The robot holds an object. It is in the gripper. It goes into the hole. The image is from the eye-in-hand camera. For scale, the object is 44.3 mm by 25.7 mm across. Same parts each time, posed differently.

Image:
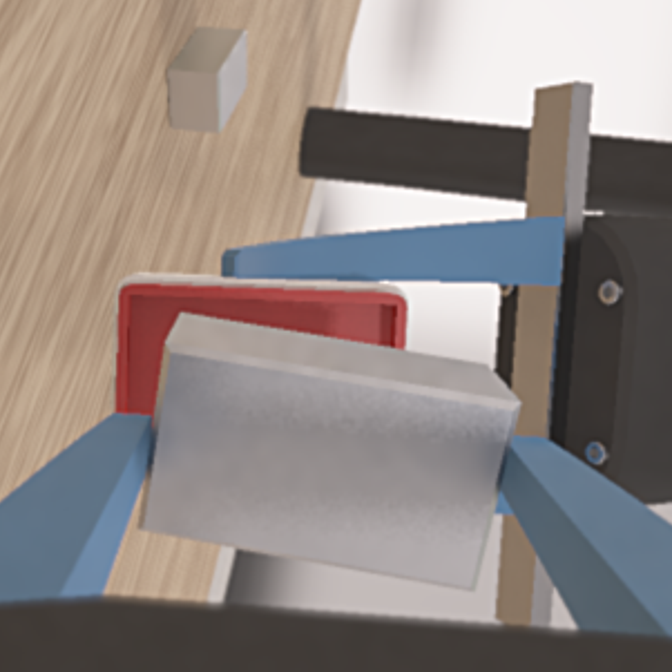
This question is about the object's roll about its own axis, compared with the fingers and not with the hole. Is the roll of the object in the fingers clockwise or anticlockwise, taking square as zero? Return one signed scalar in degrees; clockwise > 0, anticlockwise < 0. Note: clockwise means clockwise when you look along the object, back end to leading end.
7
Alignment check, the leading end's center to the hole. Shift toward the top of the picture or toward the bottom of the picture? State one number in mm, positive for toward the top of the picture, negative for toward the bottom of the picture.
1.7
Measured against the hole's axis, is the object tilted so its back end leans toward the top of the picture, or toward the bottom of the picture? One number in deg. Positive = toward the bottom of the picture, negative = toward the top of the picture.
7
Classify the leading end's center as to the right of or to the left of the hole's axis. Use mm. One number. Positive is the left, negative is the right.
-7.0
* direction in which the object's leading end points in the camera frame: [0.11, -0.22, 0.97]

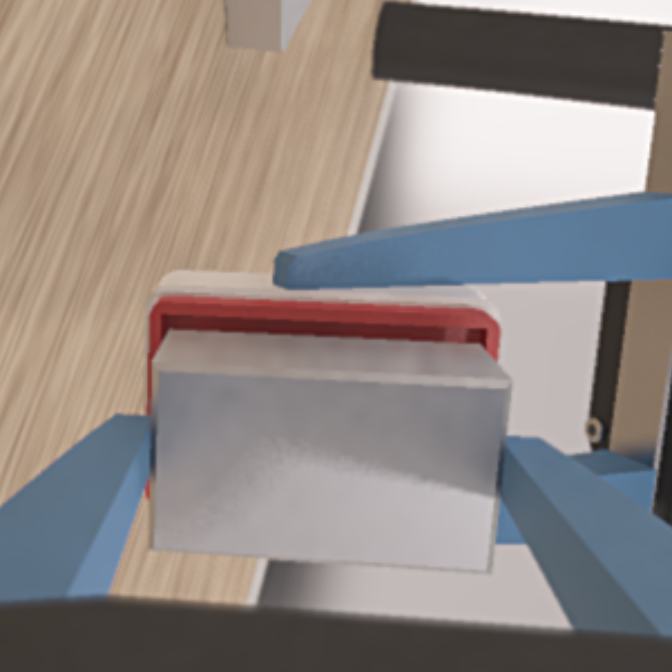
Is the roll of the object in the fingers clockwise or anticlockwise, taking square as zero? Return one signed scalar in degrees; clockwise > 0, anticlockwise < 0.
0
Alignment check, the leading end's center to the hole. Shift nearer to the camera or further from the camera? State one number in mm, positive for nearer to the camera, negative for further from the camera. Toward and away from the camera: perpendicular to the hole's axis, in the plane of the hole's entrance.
0.0
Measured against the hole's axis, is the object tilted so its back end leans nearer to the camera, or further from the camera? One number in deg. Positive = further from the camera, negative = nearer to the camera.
0
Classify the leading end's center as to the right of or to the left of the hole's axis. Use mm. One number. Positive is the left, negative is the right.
0.0
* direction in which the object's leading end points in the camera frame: [0.11, -0.22, 0.97]

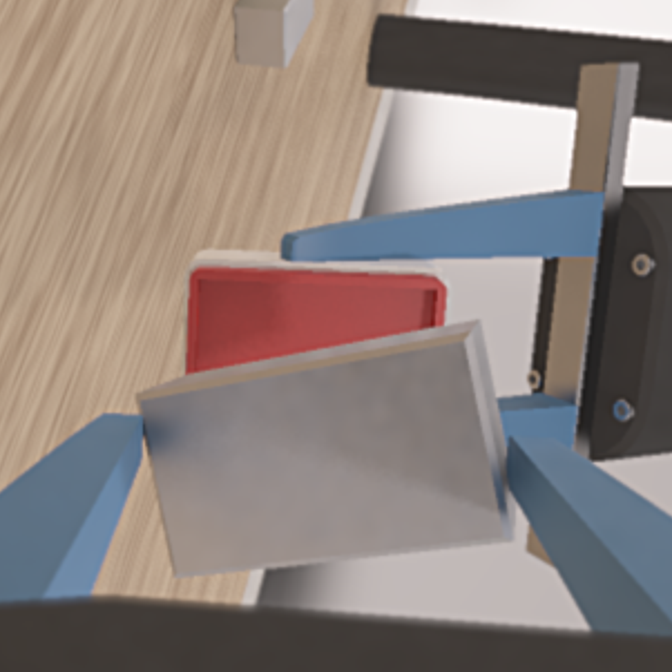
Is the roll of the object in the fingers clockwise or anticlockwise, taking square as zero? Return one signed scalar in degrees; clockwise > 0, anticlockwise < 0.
-15
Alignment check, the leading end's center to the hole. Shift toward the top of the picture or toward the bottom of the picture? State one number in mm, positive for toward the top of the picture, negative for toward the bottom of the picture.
-1.0
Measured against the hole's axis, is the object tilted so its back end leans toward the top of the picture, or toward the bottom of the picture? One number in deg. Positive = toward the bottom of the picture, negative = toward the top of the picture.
-6
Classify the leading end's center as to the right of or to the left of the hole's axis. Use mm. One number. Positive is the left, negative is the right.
-2.7
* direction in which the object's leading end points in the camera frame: [0.35, -0.10, 0.93]

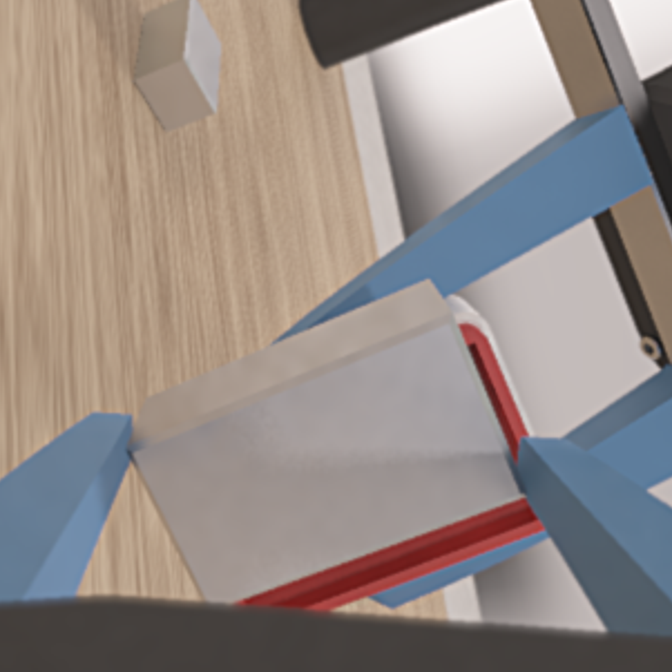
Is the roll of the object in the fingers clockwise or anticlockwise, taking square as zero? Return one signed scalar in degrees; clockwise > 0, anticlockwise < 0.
-27
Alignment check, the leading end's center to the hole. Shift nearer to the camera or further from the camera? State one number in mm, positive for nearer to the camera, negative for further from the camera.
-13.2
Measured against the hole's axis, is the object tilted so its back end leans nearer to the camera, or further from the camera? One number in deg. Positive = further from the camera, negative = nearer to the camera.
3
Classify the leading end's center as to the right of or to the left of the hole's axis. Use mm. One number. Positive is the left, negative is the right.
4.2
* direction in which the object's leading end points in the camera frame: [0.12, -0.27, 0.96]
